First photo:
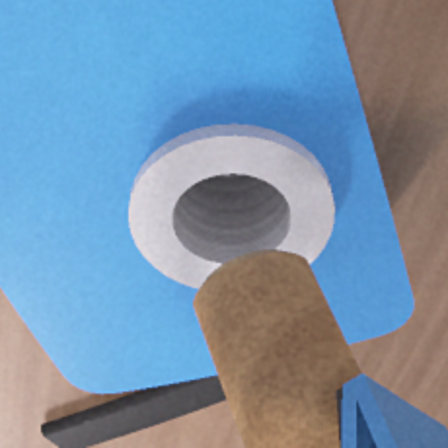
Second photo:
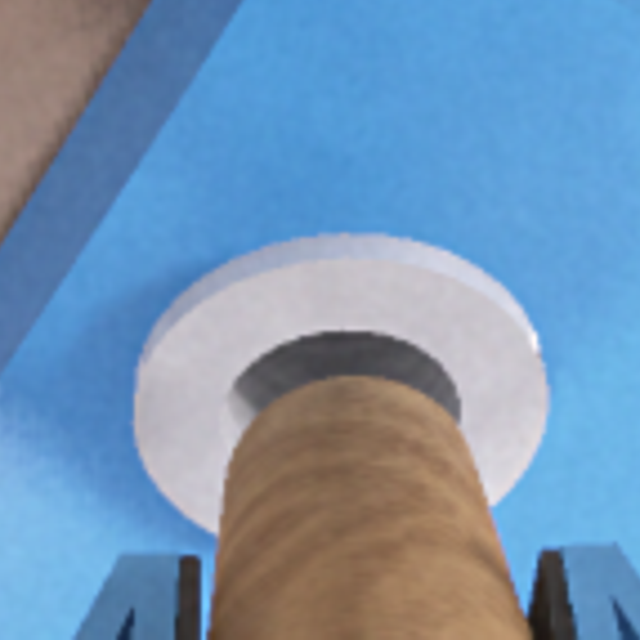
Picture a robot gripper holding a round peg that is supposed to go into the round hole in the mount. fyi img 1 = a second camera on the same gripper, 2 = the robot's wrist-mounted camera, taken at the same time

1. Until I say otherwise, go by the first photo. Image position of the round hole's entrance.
[231, 221]
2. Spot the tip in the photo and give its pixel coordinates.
[247, 277]
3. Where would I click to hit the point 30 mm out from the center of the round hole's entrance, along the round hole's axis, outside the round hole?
[236, 367]
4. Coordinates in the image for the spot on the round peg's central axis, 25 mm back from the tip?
[310, 424]
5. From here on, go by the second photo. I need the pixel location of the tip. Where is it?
[349, 483]
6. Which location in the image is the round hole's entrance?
[341, 421]
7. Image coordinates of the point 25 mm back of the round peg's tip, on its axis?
[363, 622]
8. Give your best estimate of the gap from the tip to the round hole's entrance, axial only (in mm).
10.7 mm
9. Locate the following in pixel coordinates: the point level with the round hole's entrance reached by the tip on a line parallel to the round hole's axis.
[344, 392]
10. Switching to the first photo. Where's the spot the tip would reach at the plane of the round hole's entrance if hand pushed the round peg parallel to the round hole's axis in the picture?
[245, 231]
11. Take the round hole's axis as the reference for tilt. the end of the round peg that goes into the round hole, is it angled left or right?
left
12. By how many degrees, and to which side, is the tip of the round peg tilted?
17° to the left
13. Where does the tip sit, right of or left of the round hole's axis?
right
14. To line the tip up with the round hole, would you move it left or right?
left
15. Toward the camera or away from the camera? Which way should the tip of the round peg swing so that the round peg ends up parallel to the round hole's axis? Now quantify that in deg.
away, 16°
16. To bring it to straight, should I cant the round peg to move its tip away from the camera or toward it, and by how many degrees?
Tip away from the camera, 16°
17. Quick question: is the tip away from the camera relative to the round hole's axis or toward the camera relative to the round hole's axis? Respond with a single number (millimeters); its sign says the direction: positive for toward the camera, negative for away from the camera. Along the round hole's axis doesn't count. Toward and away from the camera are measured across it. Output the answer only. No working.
-2.3
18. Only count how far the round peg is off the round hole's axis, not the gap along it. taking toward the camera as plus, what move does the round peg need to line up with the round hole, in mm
+2.3 mm
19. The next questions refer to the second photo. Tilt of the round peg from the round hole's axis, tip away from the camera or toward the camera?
away
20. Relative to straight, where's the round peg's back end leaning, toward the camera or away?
It's leaning toward the camera.
